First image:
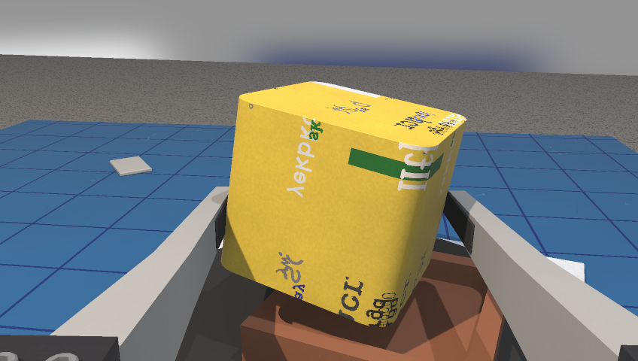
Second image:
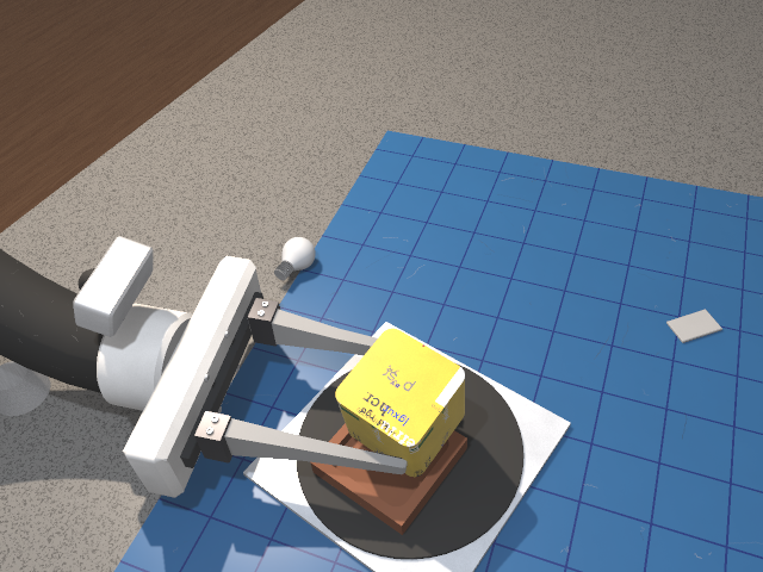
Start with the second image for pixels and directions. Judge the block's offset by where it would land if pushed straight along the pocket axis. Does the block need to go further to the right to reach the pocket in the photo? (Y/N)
N

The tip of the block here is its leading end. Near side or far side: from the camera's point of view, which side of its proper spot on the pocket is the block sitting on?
Far side

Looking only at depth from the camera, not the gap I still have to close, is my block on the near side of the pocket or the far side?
It's on the far side.

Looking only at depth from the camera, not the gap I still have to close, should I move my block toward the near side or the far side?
Toward the near side.

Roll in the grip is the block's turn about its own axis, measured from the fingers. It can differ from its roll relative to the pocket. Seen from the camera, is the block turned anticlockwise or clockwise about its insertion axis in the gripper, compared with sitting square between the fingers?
Clockwise

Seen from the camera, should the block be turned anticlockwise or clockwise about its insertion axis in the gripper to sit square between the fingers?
Anticlockwise

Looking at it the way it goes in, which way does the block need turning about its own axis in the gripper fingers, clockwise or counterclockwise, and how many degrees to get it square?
24° counterclockwise

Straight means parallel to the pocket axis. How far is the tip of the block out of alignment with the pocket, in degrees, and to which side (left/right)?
3 degrees, right

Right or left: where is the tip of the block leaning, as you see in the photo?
right

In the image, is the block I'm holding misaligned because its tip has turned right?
Yes

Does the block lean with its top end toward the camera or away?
toward

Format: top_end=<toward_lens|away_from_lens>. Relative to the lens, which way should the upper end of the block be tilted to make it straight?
top_end=away_from_lens

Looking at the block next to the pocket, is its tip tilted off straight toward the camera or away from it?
Its tip is tilted off away from the camera.
